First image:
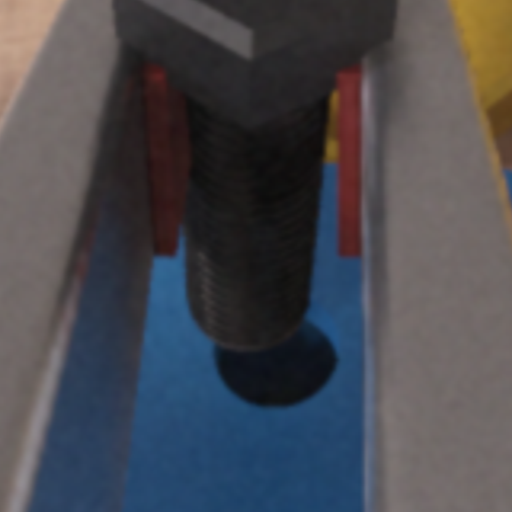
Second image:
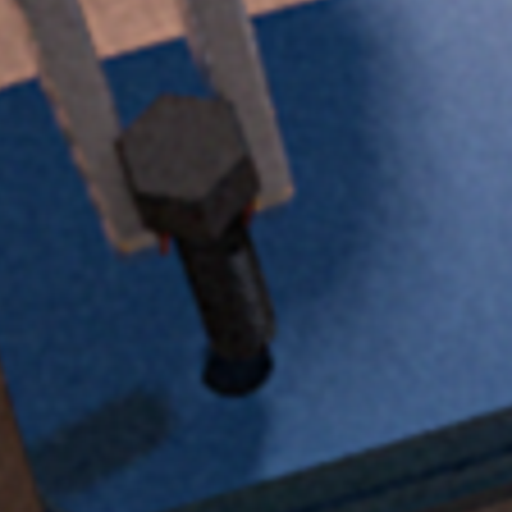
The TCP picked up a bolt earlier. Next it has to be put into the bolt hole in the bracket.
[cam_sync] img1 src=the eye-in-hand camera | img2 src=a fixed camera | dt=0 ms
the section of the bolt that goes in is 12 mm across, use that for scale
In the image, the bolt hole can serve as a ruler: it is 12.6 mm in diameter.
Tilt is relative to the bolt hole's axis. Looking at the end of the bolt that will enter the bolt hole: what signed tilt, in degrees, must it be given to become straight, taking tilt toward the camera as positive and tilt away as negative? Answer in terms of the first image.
1.9°
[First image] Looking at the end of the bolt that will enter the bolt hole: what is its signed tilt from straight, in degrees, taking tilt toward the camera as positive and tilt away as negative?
-1.9°
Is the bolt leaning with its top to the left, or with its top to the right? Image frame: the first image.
Top to the right
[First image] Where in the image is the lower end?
x=248, y=295
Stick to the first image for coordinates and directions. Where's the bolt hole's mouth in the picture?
x=276, y=347
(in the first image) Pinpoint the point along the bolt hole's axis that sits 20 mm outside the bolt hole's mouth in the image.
x=268, y=251
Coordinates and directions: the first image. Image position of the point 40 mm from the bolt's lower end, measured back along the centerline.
x=255, y=64
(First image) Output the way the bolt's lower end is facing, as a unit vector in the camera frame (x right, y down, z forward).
[-0.06, 0.61, 0.79]
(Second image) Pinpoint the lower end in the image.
x=242, y=328
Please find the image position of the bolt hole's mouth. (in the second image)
x=235, y=364
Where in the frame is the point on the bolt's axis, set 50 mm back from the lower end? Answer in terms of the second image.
x=191, y=175
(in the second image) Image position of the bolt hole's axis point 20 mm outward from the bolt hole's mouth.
x=224, y=307
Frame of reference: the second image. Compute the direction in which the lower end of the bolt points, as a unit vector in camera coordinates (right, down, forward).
[0.07, 0.49, 0.87]
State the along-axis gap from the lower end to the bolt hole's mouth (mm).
11.3 mm
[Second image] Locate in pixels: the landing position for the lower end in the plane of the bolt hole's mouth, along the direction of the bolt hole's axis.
x=248, y=359
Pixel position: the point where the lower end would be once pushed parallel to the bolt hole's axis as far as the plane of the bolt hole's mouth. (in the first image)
x=254, y=347
